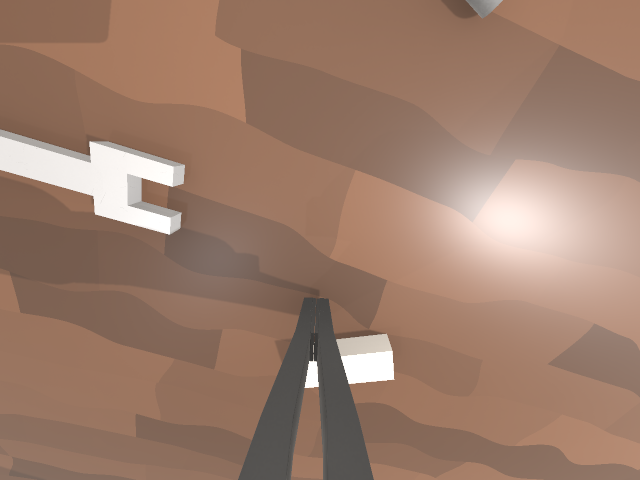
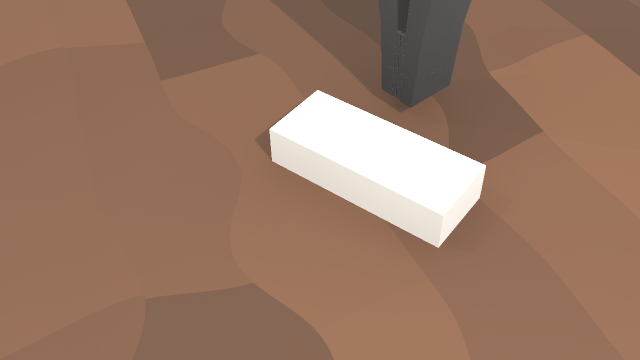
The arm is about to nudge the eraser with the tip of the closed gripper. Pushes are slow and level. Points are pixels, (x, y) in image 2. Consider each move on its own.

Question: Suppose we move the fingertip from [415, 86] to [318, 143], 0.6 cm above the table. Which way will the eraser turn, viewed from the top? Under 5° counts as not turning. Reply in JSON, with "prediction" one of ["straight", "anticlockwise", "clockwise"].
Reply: {"prediction": "anticlockwise"}

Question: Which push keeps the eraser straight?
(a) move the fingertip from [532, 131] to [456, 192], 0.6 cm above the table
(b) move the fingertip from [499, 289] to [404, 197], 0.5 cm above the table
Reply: (b)

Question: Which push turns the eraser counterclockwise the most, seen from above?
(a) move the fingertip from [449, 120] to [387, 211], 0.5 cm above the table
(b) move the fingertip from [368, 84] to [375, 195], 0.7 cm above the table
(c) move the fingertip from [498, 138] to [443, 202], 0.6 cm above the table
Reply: (b)
